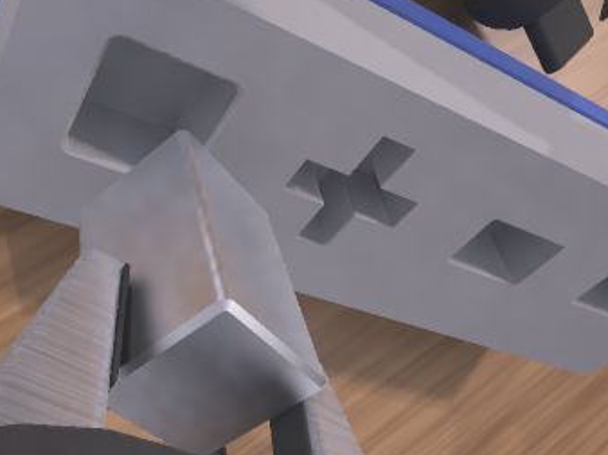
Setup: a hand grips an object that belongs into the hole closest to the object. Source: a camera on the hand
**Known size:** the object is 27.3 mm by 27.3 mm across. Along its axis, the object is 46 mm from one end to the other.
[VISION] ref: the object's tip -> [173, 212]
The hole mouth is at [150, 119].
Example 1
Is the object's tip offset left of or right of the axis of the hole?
right

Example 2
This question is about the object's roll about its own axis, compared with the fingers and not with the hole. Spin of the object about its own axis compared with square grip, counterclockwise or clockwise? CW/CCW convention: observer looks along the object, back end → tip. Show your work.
Across its tip, its midline runs from [127, 248] to [223, 174]
Square in the fingers, that would run from [141, 257] to [209, 163]
So it's rolled about 18° clockwise
Answer: clockwise

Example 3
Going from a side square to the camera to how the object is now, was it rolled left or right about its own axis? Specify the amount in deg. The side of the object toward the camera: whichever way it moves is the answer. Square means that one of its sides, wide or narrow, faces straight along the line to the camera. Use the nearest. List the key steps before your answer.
Across its tip, its midline runs from [127, 248] to [223, 174]
Square to the camera, that would run from [111, 225] to [236, 199]
So it's rolled about 31° left
Answer: left, 31°

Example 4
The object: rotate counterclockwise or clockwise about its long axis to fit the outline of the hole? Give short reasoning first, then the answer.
Across its tip, its midline runs from [127, 248] to [223, 174]
Matched to the hole, that would run from [147, 259] to [203, 160]
So it's rolled about 24° clockwise
Answer: counterclockwise

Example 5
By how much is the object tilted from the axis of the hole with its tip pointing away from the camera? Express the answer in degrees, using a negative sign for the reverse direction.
+7

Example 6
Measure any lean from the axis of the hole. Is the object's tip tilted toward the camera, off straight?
No.

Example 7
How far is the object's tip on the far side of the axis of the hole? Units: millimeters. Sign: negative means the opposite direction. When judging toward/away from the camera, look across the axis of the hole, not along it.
+7.5
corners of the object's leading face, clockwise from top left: [82, 212], [181, 130], [261, 212], [167, 280]
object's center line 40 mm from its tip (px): [204, 364]
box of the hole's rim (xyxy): [62, 35, 242, 187]
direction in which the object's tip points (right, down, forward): [-0.14, -0.72, 0.68]
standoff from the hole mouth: 19.6 mm
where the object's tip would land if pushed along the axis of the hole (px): [166, 148]
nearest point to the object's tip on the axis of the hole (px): [156, 184]
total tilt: 8°
